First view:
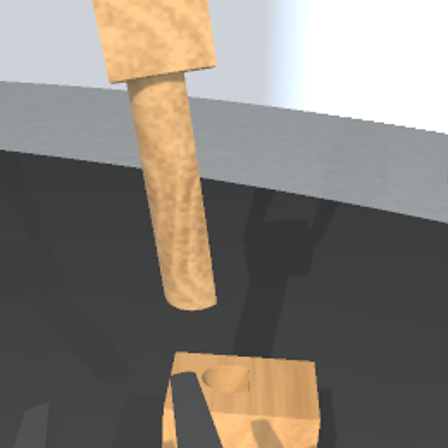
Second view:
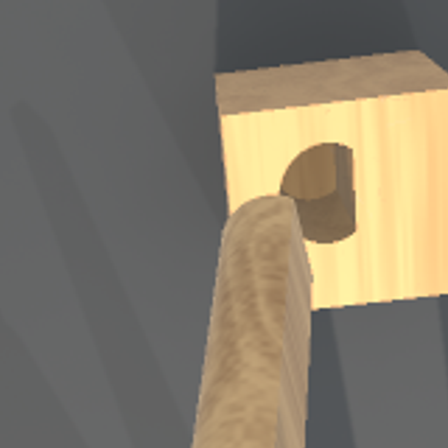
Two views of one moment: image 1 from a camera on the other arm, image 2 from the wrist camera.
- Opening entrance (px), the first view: (231, 378)
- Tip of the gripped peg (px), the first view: (196, 293)
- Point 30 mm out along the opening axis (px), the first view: (237, 288)
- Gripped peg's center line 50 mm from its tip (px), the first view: (173, 144)
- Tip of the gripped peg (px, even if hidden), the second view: (274, 242)
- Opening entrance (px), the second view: (327, 194)
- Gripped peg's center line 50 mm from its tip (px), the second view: (258, 421)
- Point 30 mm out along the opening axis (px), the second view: (344, 233)
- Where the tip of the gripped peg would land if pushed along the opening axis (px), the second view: (265, 204)
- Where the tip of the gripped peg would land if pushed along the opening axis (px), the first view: (192, 376)
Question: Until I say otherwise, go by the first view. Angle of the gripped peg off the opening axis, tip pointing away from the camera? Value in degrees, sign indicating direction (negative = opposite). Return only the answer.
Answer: +15.3
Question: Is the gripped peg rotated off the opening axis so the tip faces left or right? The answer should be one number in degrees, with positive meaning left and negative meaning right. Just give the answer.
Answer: -8.1
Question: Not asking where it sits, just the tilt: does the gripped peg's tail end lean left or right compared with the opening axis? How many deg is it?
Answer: Left, 8.1°
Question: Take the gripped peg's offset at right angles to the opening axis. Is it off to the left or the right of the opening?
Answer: left
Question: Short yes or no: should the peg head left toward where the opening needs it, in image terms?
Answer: No
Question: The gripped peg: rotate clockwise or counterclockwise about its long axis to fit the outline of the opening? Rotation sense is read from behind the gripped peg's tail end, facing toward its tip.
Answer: Clockwise
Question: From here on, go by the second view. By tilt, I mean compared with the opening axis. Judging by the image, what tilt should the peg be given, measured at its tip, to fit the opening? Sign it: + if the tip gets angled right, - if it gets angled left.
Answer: -5.9°
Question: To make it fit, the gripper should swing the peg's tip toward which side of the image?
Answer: Left
